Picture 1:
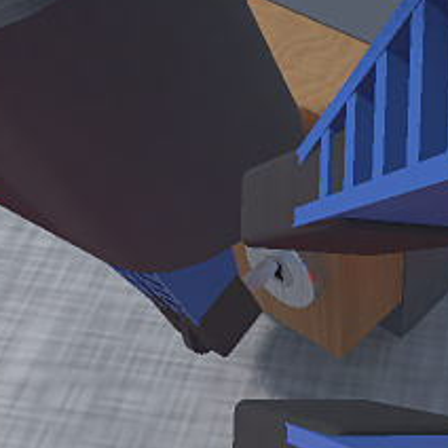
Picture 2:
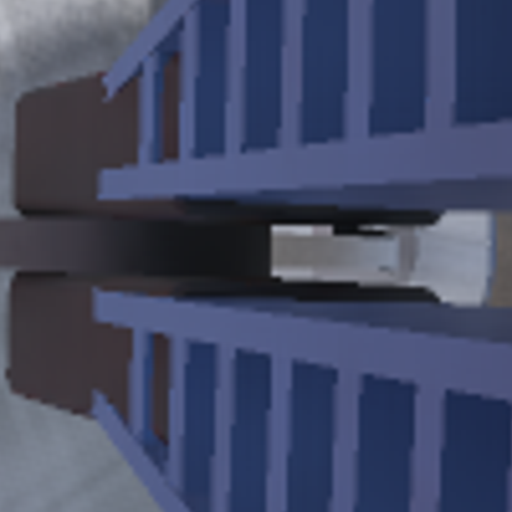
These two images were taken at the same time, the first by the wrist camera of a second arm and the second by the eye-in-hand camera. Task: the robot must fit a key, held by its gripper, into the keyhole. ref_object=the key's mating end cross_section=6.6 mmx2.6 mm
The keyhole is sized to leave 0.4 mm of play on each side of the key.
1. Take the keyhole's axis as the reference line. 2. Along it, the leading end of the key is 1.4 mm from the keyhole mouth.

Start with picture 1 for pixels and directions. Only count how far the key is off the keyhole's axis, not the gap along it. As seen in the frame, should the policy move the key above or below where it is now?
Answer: Below
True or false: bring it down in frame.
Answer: True
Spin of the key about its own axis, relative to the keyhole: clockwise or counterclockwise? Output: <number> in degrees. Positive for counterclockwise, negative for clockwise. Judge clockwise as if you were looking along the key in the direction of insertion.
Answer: +8
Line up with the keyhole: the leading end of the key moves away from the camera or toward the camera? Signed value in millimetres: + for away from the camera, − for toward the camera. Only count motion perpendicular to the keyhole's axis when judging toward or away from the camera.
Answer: +3.5
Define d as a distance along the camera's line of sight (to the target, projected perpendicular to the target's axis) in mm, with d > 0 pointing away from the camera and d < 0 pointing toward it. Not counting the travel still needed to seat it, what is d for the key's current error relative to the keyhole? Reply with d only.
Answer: -3.5
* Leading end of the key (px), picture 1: (274, 263)
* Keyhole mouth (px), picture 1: (278, 270)
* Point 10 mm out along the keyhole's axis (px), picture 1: (257, 288)
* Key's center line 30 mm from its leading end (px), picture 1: (207, 319)
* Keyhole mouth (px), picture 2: (362, 246)
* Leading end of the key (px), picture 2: (387, 253)
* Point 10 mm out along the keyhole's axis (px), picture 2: (282, 243)
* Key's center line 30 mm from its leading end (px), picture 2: (114, 246)
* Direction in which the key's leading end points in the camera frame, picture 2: [0.75, 0.02, 0.66]
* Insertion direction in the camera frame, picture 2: [0.75, 0.03, 0.66]
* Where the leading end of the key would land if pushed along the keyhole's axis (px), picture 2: (398, 254)
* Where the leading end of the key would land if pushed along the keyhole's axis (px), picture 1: (277, 261)
